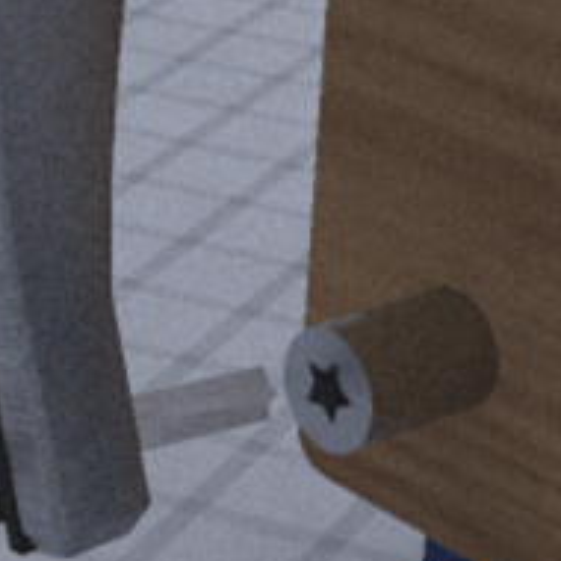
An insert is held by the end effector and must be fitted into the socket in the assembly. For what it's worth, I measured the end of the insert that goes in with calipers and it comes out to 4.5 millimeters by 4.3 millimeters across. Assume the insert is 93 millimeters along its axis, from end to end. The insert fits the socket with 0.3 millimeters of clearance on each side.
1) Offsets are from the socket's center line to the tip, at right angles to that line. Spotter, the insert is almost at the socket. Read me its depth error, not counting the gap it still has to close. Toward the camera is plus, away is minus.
-2.6 mm

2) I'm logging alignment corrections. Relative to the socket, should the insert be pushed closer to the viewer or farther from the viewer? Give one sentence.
It should be pushed closer to the viewer.

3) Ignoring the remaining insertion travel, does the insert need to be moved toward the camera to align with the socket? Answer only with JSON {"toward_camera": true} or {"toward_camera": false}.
{"toward_camera": true}

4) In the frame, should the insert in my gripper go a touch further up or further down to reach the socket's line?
down

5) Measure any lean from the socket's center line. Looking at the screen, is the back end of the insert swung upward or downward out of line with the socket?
upward

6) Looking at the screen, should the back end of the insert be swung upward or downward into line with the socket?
downward

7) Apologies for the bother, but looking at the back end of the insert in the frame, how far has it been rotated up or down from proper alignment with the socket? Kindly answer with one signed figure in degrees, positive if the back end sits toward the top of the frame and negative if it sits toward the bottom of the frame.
+4°

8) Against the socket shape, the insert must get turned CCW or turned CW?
CW

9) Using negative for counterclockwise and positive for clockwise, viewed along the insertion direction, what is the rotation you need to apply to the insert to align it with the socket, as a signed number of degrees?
+19°

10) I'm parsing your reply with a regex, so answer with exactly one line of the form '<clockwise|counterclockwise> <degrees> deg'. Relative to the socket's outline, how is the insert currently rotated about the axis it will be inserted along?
counterclockwise 19 deg
